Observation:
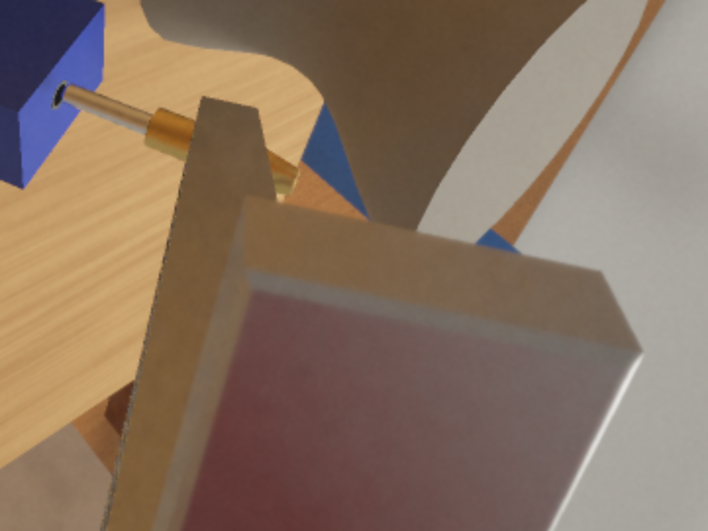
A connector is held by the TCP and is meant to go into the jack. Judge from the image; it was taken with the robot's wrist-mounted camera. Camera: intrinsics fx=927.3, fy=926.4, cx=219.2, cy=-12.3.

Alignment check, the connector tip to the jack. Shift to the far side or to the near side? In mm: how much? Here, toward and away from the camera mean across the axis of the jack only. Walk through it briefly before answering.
Tip at [65, 92], jack at [59, 94]
Gap along the axis ≈ 3.8 mm
Pushed straight in, it lands at [47, 85]
Its miss has a component of 14.9 px to the near side
Scale that way ≈ 1.85 px/mm
Offset = 14.9 / 1.85 = 8.1 mm
Answer: far side, 8.1 mm
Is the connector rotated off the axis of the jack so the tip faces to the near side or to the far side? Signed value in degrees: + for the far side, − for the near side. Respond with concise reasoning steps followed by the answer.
Tip at [65, 92]
30 mm back along its center line: [214, 150]
If it were straight, that would be at [214, 150]
The difference has a component of 0.2 px to the far side
At about 0.98 px/mm, that's 0.2 / 0.98 = 0.2 mm
Its tail end leans asin(0.2 / 30) = 0° that way
Answer: 0
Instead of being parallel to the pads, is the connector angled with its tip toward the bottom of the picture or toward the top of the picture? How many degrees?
up, 1°
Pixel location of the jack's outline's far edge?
[63, 96]
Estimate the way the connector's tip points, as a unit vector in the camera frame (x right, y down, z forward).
[-0.92, -0.32, 0.22]
